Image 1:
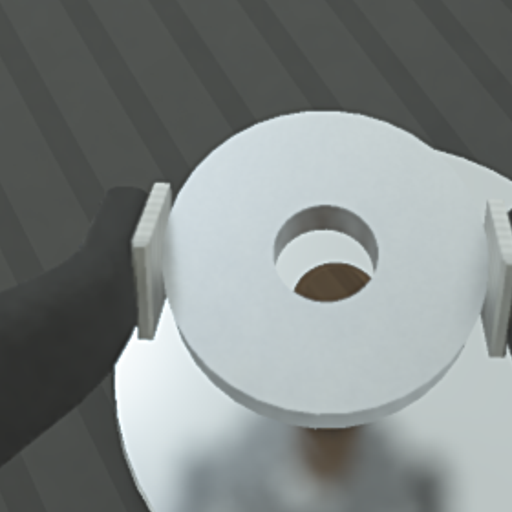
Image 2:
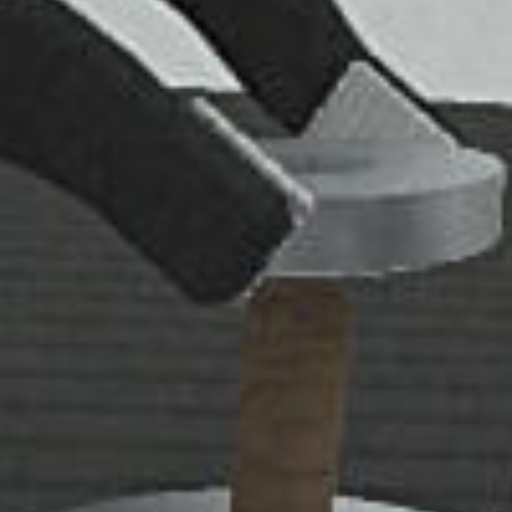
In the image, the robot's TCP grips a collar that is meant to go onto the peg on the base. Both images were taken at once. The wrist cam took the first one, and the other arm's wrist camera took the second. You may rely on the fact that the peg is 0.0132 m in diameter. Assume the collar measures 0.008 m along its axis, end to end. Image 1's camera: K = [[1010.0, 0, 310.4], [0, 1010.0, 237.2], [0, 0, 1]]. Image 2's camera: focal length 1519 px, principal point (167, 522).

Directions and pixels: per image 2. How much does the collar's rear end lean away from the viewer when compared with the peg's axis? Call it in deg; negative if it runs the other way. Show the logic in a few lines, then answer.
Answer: If it were straight, the collar would be seen about 77° from end-on
It's seen about 78° from end-on
Its rear end leans 78 - 77 = 1° away from the viewer, so its leading end points toward the viewer
=> 1

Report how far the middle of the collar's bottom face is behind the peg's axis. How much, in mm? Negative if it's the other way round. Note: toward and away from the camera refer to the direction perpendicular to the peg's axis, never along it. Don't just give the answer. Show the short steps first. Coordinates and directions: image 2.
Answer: Image 2: leading end at (315, 235), peg at (303, 288)
Image 1: leading end at (324, 275), peg at (337, 296)
Let g be the gap along the axis, d the offset away from image 2's camera, and s the offset to the right in image 2
s ≈ 0.9 mm
In image 2 it looks 6.3 mm out along the axis: 0.96 g + 0.27 d = 6.3
In image 1 it looks -2.0 mm across the axis (right is positive): -0.91 d - 0.41 s = -2.0
Solving: g = 6.1 mm, d = 1.8 mm
=> 1.8
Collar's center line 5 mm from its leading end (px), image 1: (325, 262)
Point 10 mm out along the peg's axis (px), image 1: (339, 264)
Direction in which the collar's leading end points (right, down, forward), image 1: [-0.01, 0.40, 0.92]
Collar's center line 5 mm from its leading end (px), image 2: (316, 193)
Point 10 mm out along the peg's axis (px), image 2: (311, 205)
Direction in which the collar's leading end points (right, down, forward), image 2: [0.03, 0.93, 0.38]
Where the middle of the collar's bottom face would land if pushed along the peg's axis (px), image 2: (310, 284)
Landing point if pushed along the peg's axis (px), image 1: (323, 294)
